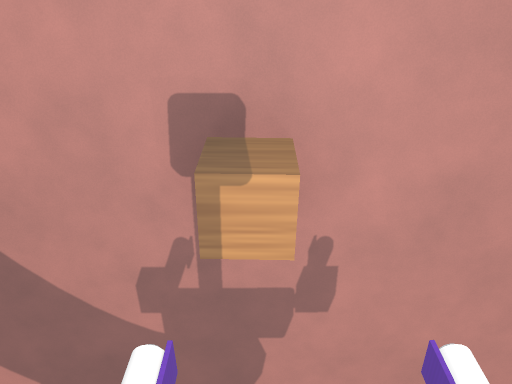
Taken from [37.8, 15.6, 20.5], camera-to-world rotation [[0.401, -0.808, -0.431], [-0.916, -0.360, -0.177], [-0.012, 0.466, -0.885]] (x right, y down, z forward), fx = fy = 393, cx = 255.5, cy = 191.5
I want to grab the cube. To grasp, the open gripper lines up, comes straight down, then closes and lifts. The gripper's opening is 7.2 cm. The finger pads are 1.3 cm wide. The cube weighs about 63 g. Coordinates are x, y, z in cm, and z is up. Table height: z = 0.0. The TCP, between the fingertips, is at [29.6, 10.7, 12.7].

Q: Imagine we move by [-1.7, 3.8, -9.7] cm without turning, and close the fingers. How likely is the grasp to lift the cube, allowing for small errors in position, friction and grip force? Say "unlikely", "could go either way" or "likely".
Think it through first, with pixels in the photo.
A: Open fingertips: [131, 198] and [272, 197]
Their height above the table: 3.0 cm
Way in: a finger hits the cube at [275, 225].
Answer: unlikely

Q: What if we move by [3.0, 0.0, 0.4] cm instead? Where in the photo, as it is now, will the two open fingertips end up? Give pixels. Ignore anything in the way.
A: [208, 293] and [500, 291]
